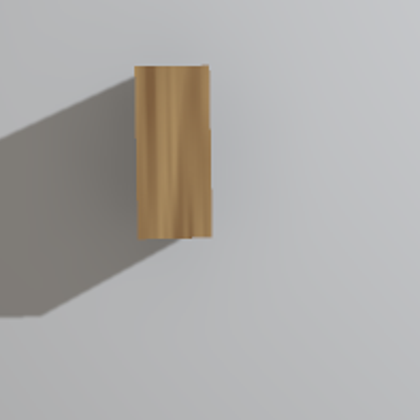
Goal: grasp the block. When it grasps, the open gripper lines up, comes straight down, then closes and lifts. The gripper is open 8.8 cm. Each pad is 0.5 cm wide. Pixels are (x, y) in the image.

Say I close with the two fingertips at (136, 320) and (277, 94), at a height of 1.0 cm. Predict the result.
It slips out as the fingers close.
